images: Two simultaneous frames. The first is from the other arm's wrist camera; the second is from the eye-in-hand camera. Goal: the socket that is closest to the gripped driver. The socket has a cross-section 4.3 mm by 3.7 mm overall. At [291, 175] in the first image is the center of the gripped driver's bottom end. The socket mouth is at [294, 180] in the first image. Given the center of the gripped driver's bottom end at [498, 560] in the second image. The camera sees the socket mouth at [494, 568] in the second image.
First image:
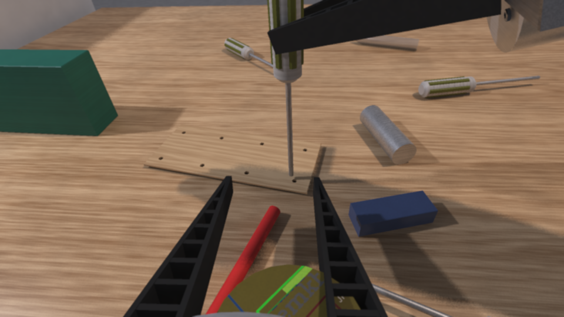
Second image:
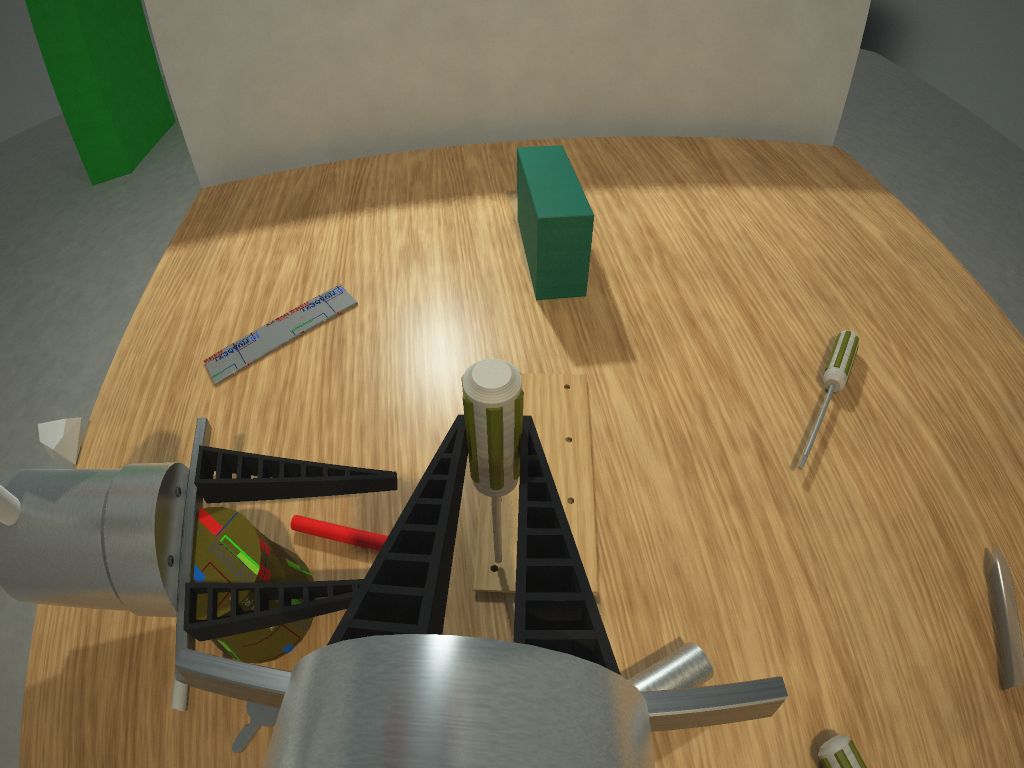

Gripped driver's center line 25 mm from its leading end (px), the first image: [290, 150]
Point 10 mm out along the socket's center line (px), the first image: [294, 171]
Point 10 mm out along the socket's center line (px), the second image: [493, 561]
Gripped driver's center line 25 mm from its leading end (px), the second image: [497, 540]
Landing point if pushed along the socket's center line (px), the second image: [498, 562]
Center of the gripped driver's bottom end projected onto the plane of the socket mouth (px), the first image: [291, 178]
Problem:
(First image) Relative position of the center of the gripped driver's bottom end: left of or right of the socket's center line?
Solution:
Left
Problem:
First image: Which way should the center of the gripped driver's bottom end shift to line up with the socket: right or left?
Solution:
Right
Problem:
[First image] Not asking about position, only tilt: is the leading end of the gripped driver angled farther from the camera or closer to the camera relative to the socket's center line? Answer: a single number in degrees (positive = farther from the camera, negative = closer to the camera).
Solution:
-1
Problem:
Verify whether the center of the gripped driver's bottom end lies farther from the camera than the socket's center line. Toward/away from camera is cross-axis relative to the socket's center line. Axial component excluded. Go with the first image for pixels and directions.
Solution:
Yes
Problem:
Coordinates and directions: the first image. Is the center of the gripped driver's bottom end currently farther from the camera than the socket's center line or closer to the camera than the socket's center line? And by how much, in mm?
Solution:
3 mm farther
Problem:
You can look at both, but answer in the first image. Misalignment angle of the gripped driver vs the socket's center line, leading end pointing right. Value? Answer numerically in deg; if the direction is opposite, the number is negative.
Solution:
0
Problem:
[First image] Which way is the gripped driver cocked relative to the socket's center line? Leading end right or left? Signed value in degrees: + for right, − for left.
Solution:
0
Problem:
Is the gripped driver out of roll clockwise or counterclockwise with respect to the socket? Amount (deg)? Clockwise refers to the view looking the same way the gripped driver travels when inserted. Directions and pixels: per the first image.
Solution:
Unclear from this view: somewhere between 19 deg clockwise and 15 deg counterclockwise. A closer look or another angle would help.
